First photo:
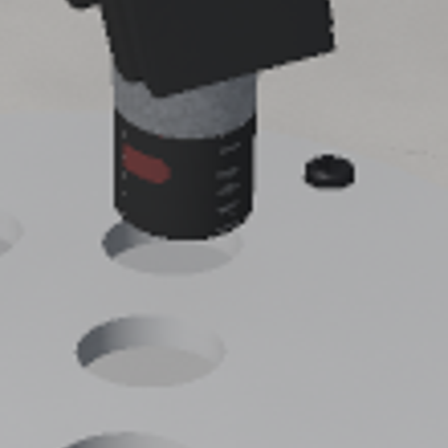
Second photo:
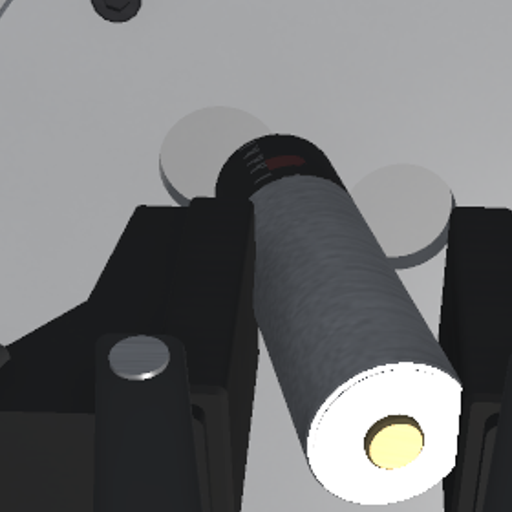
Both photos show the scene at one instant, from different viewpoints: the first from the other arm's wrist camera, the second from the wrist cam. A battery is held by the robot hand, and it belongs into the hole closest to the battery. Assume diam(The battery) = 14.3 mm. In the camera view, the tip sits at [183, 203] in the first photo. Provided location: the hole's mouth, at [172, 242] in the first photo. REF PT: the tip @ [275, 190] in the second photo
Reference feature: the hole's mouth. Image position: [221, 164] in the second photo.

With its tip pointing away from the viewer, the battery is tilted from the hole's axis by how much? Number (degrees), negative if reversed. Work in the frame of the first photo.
8
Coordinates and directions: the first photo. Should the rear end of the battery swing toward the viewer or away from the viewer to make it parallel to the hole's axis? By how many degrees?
away, 8°
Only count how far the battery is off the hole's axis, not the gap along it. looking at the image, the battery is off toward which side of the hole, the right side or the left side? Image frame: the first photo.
the right side
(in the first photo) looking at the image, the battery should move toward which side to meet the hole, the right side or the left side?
the left side
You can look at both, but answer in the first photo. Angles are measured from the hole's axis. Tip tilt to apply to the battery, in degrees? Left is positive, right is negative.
-2°
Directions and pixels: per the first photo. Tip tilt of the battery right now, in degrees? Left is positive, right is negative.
+2°
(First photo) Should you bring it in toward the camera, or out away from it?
Out away from it
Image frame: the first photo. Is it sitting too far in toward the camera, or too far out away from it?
Too far in toward the camera
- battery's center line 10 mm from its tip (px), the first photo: [184, 119]
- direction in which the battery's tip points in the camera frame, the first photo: [-0.10, 0.71, 0.70]
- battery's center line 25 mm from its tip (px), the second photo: [323, 292]
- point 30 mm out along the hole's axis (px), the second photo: [225, 282]
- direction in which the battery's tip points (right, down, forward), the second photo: [-0.28, -0.50, 0.82]
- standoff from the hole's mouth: 7.5 mm
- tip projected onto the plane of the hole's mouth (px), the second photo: [272, 165]
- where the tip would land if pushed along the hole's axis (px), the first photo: [184, 269]
